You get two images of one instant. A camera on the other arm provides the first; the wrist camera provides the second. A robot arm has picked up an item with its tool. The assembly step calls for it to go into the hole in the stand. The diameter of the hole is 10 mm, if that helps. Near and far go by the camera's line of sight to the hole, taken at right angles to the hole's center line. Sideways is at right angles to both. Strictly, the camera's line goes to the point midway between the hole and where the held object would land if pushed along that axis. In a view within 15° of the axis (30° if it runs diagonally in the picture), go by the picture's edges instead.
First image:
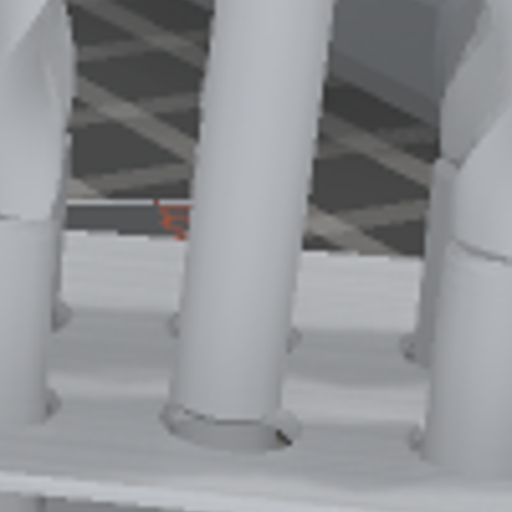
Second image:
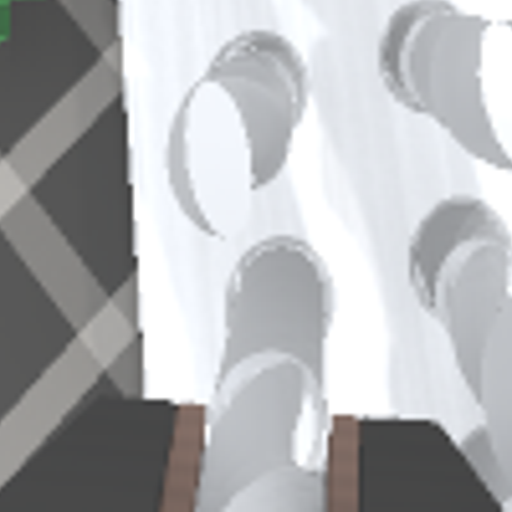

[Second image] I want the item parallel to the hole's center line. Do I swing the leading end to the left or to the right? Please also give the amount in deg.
0°
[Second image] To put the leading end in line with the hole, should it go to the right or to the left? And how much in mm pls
0.0 mm
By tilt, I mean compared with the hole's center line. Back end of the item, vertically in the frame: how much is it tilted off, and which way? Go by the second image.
2°, down
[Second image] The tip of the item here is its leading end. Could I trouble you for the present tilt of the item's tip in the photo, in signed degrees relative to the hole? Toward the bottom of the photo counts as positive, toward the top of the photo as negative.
-2°
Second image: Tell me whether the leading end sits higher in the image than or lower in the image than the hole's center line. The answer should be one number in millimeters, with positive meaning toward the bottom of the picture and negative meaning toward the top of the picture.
-0.7
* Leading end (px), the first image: [223, 406]
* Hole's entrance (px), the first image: [231, 422]
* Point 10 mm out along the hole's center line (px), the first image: [241, 312]
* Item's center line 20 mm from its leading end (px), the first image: [251, 185]
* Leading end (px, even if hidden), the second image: [280, 296]
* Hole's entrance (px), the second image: [279, 302]
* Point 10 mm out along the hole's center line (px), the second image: [277, 324]
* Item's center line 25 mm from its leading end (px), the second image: [273, 368]
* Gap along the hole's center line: 1.3 mm
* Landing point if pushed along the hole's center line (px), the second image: [280, 293]
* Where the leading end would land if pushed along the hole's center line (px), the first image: [221, 421]
